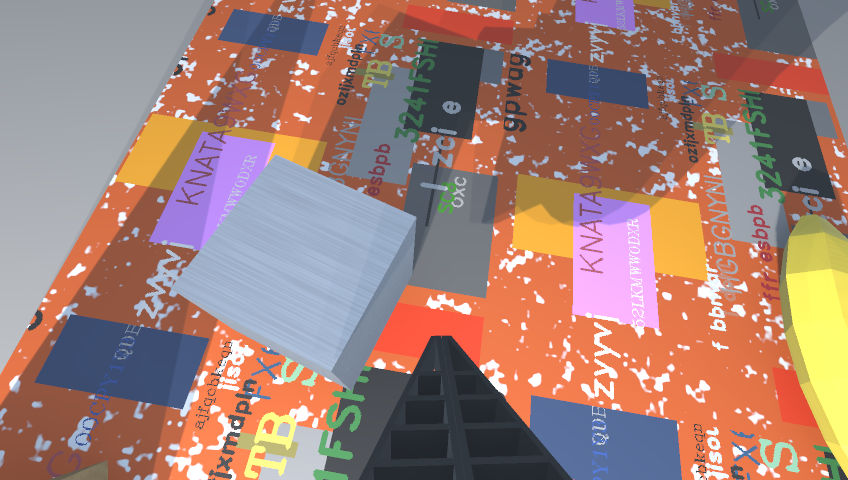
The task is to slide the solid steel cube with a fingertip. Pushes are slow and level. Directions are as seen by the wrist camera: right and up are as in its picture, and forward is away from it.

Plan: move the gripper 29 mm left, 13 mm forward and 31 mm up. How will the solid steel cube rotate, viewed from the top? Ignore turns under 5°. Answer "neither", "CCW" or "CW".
CCW

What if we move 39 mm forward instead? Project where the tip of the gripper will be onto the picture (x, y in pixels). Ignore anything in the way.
(436, 326)

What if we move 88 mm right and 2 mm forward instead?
(708, 349)

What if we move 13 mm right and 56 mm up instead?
(481, 178)
